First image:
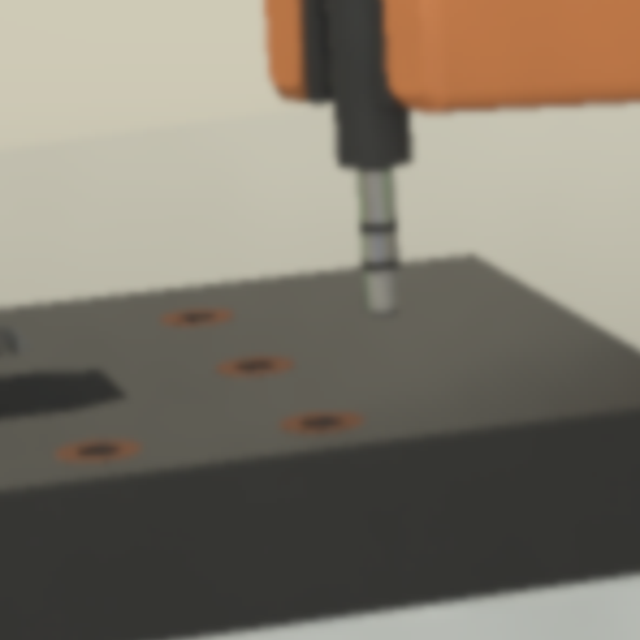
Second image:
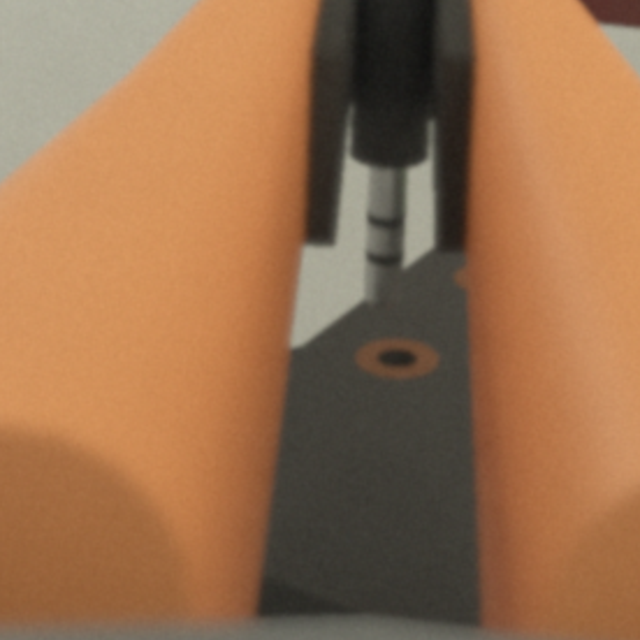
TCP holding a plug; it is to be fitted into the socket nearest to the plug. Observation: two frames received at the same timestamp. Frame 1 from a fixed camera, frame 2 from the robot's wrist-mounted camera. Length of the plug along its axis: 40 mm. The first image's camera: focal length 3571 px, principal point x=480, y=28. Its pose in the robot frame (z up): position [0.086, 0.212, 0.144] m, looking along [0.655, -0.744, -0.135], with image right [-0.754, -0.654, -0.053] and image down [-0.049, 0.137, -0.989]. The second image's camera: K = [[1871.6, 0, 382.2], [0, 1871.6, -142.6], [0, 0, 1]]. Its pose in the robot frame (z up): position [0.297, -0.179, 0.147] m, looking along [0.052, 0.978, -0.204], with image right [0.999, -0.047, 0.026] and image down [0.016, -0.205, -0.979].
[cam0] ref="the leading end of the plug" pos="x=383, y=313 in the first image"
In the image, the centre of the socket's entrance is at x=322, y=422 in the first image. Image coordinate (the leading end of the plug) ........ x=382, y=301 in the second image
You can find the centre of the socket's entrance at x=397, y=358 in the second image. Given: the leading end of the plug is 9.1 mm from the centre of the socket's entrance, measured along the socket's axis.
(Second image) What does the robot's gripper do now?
Move the plug 1.5 mm right and 7.1 mm to the far side. Then push it straight in.
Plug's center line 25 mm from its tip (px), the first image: x=368, y=44
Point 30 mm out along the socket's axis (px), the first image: x=302, y=99
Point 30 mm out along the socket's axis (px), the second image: x=406, y=53
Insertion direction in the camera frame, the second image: [-0.03, 0.98, 0.20]
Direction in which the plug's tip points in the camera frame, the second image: [-0.04, 0.97, 0.22]
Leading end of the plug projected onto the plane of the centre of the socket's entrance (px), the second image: x=380, y=394
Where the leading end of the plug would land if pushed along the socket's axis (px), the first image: x=389, y=408
